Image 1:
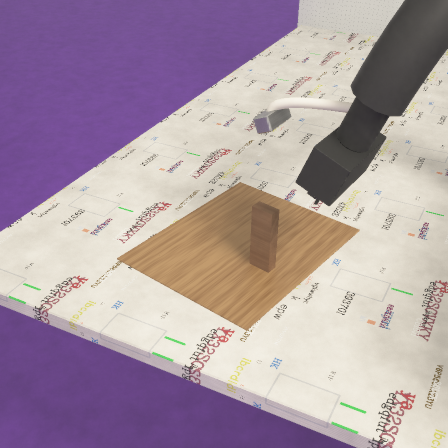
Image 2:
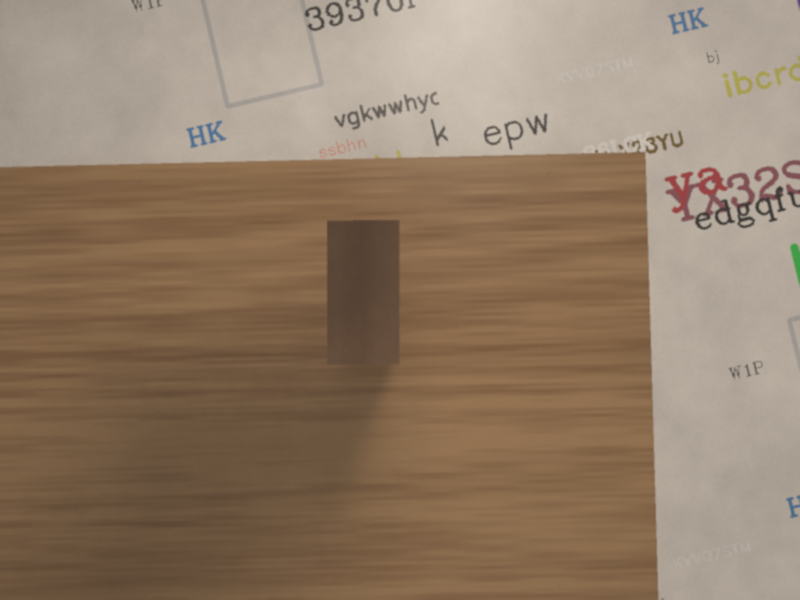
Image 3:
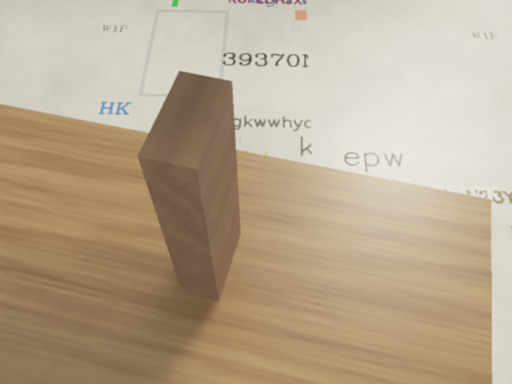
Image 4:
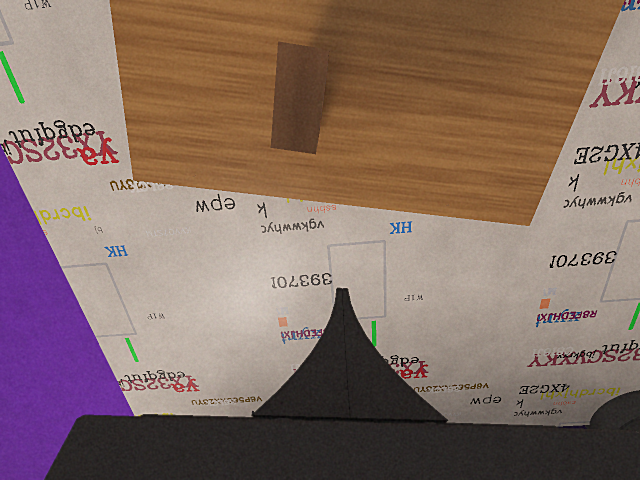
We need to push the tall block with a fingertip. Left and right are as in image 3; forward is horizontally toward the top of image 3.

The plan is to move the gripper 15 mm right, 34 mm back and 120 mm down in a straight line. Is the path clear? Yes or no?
Yes
